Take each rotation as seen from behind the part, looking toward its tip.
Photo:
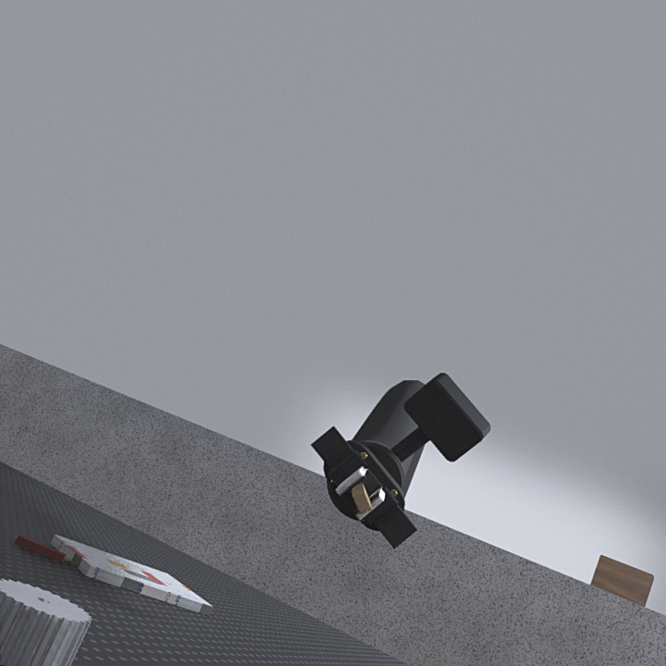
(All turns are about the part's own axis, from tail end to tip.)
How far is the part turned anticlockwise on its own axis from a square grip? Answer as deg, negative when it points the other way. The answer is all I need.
17
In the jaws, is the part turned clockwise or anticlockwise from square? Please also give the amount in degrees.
17° anticlockwise
